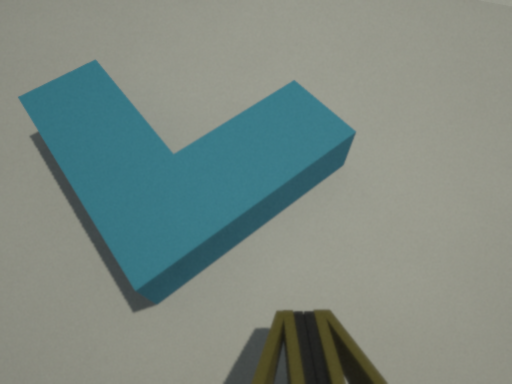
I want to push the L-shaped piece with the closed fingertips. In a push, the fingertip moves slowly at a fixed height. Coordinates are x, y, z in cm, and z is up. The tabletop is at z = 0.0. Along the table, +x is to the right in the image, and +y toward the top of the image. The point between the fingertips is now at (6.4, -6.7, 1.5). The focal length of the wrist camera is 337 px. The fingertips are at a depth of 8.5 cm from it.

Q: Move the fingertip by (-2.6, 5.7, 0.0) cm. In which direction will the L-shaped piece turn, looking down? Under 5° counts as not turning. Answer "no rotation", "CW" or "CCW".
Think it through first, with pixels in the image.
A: The push goes from (302, 320) to (212, 141).
In the image, it goes mostly up.
The center of mass is at (176, 165). Projected to the push's height, it's at (172, 157).
The push's line passes right of the center of mass.
Pushing up, right of the center of mass, turns it counterclockwise.
Answer: CCW
